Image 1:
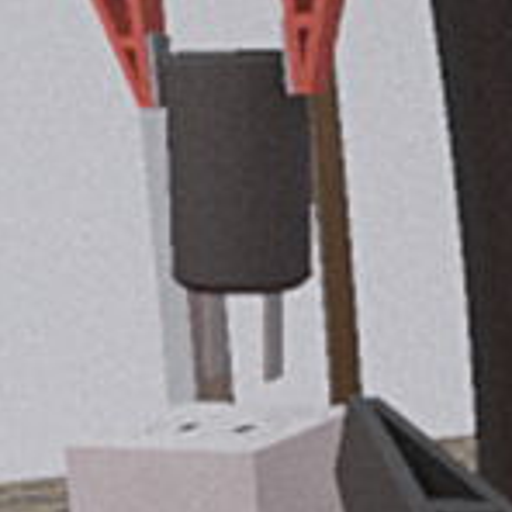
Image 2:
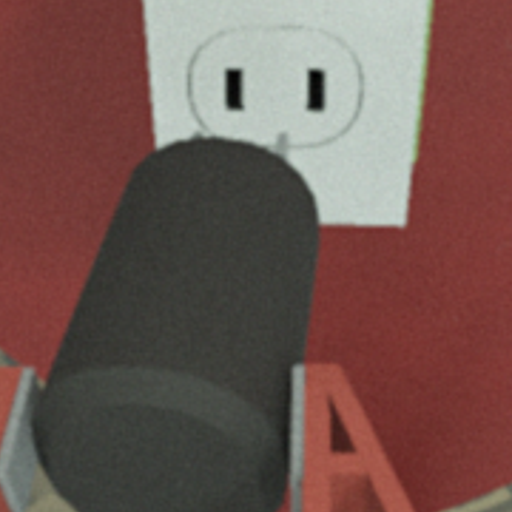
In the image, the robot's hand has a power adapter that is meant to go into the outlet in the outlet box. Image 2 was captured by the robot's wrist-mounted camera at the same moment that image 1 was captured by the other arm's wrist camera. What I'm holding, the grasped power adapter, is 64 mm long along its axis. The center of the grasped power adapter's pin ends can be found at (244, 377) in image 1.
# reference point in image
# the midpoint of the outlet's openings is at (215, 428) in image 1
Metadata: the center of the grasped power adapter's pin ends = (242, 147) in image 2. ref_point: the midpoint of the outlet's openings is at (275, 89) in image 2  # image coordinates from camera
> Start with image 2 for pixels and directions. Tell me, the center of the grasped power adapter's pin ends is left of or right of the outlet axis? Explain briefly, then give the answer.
Leading end at (242, 147), outlet at (275, 89)
Gap along the axis ≈ 9.3 mm
Pushed straight in, it lands at (245, 116)
Its miss has a component of 26.7 px left
Scale that way ≈ 6.4 px/mm
Offset = 26.7 / 6.4 = 4.2 mm
=> left
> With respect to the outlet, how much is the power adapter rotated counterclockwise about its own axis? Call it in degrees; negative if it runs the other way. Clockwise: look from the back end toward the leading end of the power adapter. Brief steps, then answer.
Across its leading end, its midline runs from (195, 147) to (289, 149)
Matched to the outlet, that would run from (195, 145) to (289, 150)
So it's rolled about 2° counterclockwise
=> +2
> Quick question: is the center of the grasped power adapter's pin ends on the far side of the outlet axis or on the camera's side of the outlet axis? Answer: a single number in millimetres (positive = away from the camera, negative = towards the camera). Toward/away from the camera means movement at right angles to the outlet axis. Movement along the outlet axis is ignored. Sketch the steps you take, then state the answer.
Image 2: leading end at (242, 147), outlet at (275, 89)
Image 1: leading end at (244, 377), outlet at (215, 428)
Let g be the gap along the axis, d the offset away from image 2's camera, and s the offset to the right in image 2
s ≈ -4.2 mm
In image 2 it looks 9.1 mm out along the axis: 0.48 g + 0.88 d + 0.03 s = 9.1
In image 1 it looks 9.5 mm out along the axis: 0.98 g + 0.14 d + 0.1 s = 9.5
Solving: g = 9.4 mm, d = 5.4 mm
=> +5.4
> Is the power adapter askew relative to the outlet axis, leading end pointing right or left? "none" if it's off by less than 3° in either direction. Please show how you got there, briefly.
Leading end at (242, 147)
50 mm back along its center line: (178, 385)
If it were straight, that would be at (216, 393)
The difference has a component of 38.3 px left
At about 9.05 px/mm, that's 38.3 / 9.05 = 4.2 mm
Its back end leans asin(4.2 / 50) = 5° that way, so its leading end points right
=> right
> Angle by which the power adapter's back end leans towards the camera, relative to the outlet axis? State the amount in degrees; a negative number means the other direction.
+1
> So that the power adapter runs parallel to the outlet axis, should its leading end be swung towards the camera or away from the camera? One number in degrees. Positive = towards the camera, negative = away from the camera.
+1
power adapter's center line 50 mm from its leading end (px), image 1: (238, 120)
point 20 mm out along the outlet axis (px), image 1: (206, 326)
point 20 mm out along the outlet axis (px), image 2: (270, 158)
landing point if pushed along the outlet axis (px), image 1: (248, 424)
